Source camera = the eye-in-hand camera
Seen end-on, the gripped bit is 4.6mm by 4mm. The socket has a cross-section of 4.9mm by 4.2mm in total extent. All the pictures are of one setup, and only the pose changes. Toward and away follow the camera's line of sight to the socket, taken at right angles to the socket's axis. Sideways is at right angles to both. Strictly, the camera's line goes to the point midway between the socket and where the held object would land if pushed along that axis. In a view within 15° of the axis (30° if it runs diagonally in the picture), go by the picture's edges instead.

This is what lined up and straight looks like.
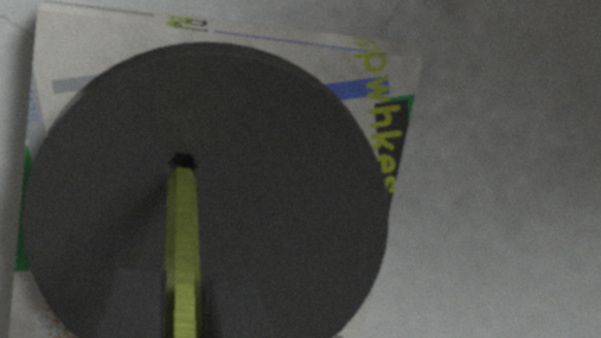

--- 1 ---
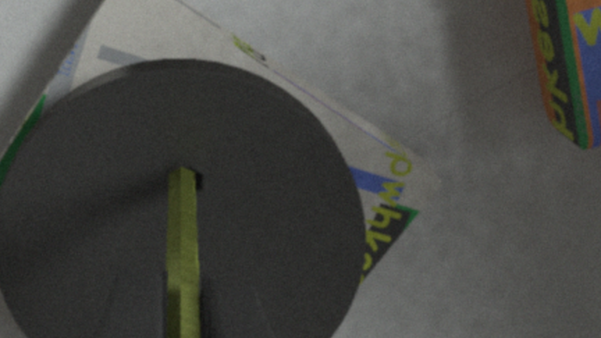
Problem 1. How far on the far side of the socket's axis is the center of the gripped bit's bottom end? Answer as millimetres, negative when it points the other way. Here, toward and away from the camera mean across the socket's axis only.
-1.3
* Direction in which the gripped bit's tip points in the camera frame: [0.01, -0.28, 0.96]

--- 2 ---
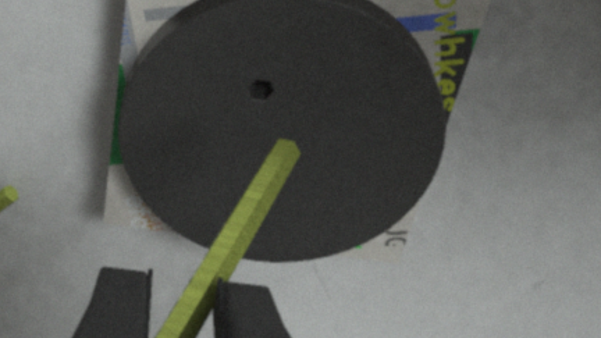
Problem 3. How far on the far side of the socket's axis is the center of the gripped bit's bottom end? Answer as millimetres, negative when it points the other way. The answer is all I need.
-6.2
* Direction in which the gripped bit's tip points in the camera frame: [0.41, -0.43, 0.81]

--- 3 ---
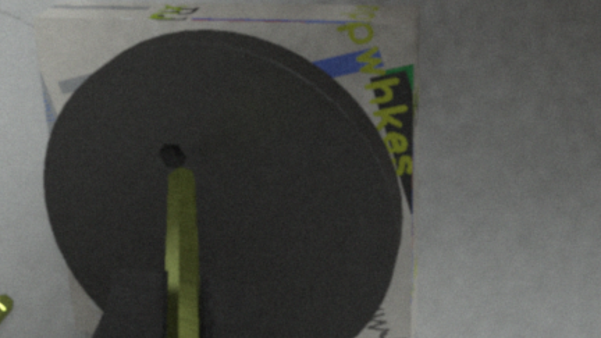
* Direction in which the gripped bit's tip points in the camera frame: [0.01, -0.28, 0.96]

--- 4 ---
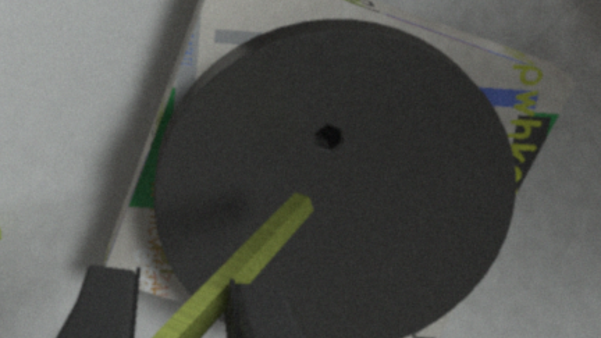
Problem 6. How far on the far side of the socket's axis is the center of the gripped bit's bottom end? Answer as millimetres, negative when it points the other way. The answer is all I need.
4.0
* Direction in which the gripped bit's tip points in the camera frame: [0.43, -0.18, 0.88]

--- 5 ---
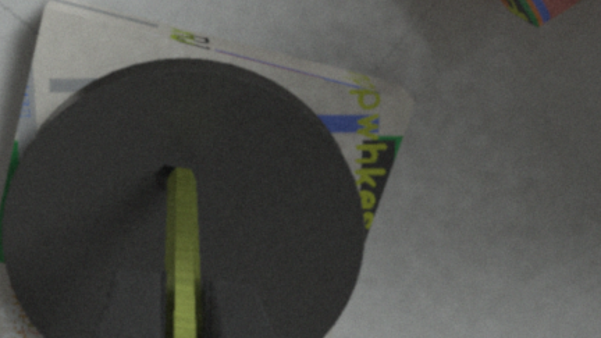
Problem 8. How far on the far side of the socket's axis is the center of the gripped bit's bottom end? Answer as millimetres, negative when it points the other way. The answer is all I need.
-2.6
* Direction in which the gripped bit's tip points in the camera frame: [0.01, -0.28, 0.96]

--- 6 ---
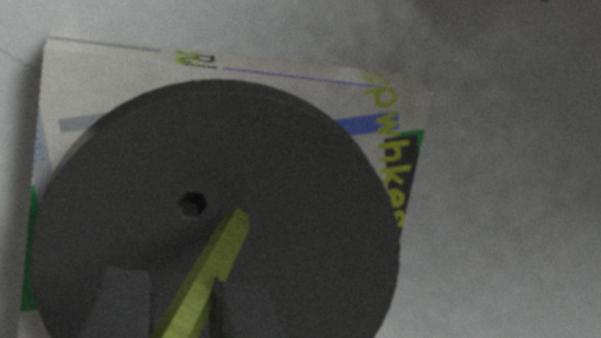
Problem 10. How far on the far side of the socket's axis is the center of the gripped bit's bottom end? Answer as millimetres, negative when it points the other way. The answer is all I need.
2.4
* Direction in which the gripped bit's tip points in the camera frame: [0.21, -0.09, 0.97]

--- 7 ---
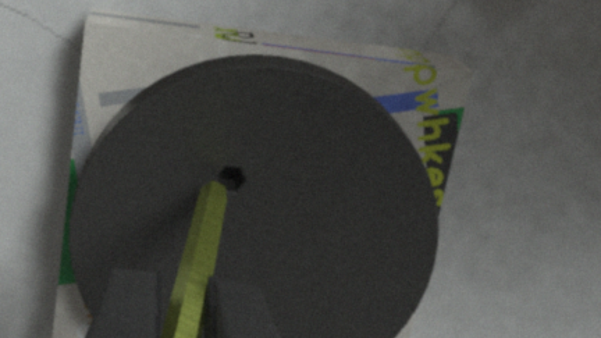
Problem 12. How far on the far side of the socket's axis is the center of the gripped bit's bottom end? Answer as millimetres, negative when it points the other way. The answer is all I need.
0.2
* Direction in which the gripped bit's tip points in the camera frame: [0.13, -0.22, 0.97]
